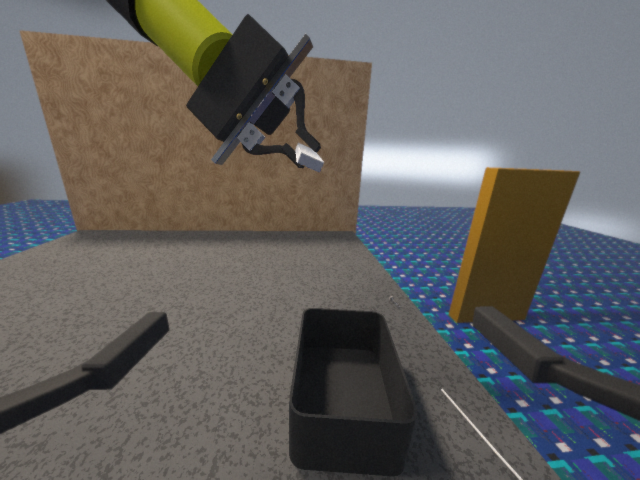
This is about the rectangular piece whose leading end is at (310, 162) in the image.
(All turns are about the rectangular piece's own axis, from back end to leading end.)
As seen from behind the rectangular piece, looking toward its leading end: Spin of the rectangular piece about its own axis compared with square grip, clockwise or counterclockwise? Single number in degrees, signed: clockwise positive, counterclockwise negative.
20
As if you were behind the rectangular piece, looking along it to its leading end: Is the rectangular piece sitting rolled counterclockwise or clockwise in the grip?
Clockwise
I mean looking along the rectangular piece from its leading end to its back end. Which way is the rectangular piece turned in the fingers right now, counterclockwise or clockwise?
Counterclockwise
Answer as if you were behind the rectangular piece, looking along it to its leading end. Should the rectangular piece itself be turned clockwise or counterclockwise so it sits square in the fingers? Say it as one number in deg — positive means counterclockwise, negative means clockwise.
20
